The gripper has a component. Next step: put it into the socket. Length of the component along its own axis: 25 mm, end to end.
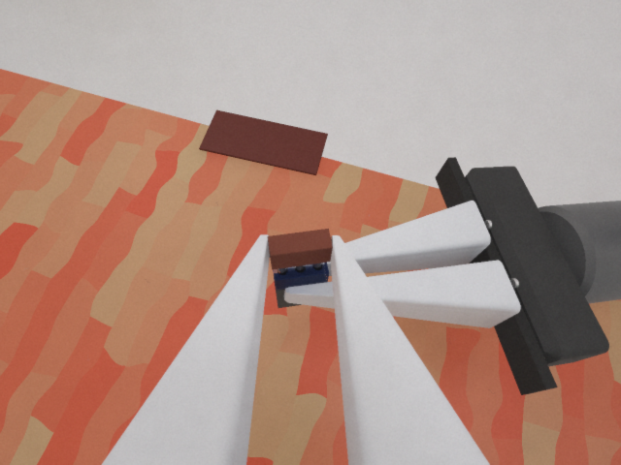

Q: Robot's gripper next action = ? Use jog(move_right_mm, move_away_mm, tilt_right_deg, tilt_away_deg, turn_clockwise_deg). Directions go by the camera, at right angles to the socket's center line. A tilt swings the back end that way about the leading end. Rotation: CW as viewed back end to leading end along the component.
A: jog(0.3, -0.2, 0, 0, 0)
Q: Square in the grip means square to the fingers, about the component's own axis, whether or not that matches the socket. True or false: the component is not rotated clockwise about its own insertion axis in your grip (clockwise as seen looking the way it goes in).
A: True
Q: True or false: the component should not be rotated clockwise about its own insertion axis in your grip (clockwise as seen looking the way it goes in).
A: False
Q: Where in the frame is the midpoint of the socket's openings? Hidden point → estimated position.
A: [300, 267]
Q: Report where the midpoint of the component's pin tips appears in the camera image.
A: [299, 267]
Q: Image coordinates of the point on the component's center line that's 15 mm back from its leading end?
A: [299, 252]
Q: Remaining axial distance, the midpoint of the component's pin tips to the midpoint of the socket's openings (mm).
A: 0 mm
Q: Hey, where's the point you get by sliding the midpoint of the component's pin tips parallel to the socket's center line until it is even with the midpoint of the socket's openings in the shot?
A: [299, 267]
